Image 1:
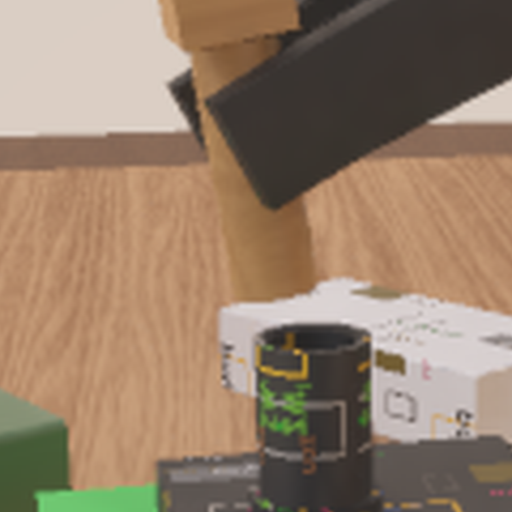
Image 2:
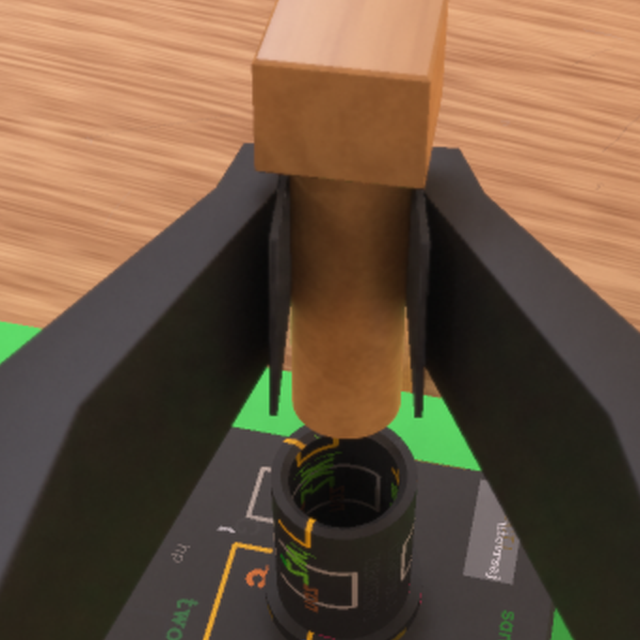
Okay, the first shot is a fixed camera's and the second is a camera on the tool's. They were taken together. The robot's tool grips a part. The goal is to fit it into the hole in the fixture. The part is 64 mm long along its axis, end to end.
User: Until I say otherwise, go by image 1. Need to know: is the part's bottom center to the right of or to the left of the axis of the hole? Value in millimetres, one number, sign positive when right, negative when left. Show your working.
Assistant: Bottom at [276, 289], hole at [312, 337]
Gap along the axis ≈ 10.0 mm
Pushed straight in, it lands at [278, 341]
Its miss has a component of 34.3 px left
Scale that way ≈ 5.34 px/mm
Offset = 34.3 / 5.34 = 6.4 mm
=> -6.4

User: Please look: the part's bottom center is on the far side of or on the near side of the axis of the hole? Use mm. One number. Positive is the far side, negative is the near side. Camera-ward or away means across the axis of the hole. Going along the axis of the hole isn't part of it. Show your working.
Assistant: Image 1: bottom at [276, 289], hole at [312, 337]
Image 2: bottom at [346, 398], hole at [344, 475]
Let g be the gap along the axis, d the offset away from image 1's camera, and s the offset to the right in image 1
s ≈ -6.4 mm
In image 1 it looks 9.0 mm out along the axis: 0.96 g + 0.27 d = 9.0
In image 2 it looks 0.3 mm across the axis (right is positive): 0.94 d - 0.35 s = 0.3
Solving: g = 10.0 mm, d = -2.1 mm
=> -2.1

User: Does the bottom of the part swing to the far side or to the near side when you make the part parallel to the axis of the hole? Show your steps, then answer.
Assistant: If it were straight, the part would be seen about 76° from end-on
It's seen about 74° from end-on
Its top leans 76 - 74 = 2° to the near side, so its bottom points to the far side
=> Near side
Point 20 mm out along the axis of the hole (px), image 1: [310, 232]
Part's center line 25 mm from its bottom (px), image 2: [349, 269]
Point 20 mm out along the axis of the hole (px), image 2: [344, 395]
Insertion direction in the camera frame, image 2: [-0.03, 0.67, 0.74]
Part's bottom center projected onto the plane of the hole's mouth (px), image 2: [346, 437]
